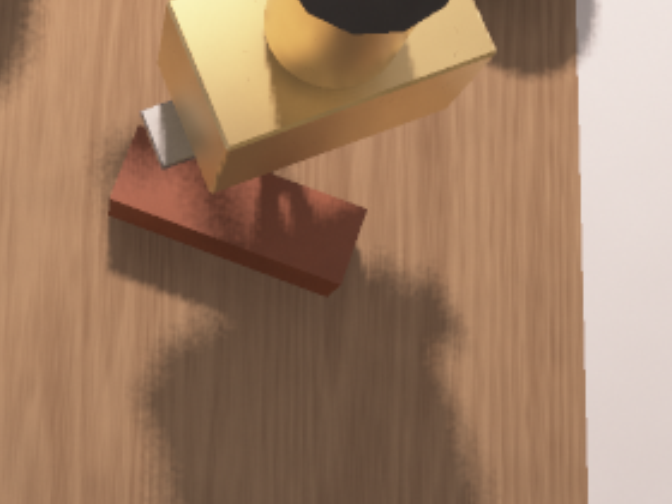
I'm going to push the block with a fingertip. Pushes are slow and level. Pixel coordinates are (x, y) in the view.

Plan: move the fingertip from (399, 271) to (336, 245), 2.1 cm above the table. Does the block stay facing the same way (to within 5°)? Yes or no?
Yes
